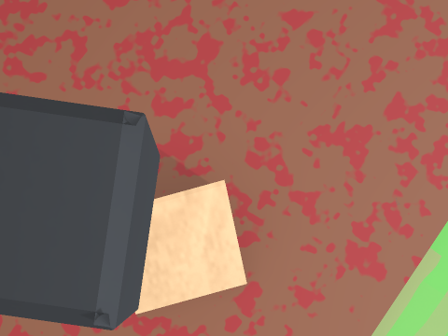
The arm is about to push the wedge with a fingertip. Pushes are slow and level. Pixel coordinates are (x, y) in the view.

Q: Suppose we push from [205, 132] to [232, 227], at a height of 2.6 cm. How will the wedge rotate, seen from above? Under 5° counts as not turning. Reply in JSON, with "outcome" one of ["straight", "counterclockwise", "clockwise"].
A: {"outcome": "clockwise"}
